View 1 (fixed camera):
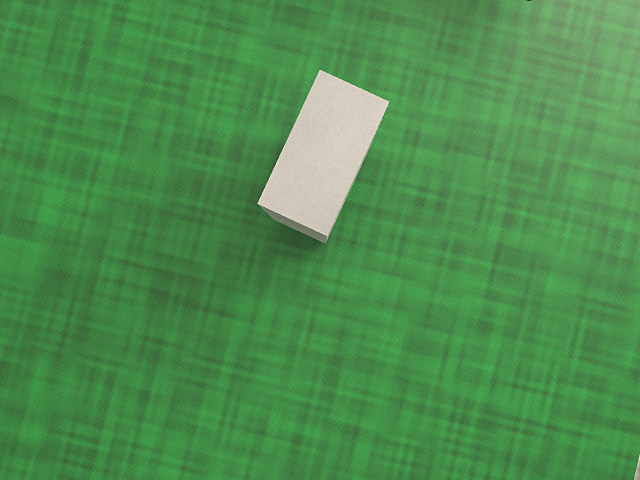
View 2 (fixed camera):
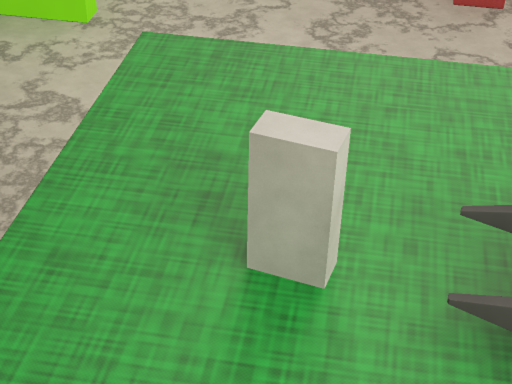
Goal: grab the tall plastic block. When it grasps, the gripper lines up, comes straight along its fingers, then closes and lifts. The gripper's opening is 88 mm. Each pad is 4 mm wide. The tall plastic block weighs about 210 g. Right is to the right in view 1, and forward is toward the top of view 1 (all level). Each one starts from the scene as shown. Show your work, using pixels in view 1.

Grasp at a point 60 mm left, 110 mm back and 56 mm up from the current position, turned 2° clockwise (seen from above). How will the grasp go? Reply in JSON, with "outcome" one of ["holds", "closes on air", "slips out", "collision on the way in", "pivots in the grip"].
Open fingertips: (216, 137) and (411, 214)
Their height above the table: 114 mm
Way in: clear.
The fingers overlap it by 41 mm from their tips.
Width at the pads: 33 mm
Once gripped, the pads press on it head-on.
Weight: about 210 g
Center of mass: (323, 169)
The pads can hold that.
Answer: {"outcome": "holds"}

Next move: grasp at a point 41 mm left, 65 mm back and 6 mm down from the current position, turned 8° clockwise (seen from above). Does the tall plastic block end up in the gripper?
Open fingertips: (275, 59) and (431, 141)
Their height above the table: 52 mm
Way in: clear.
Between the pads: nothing. They close 7 mm short of it.
Answer: No.
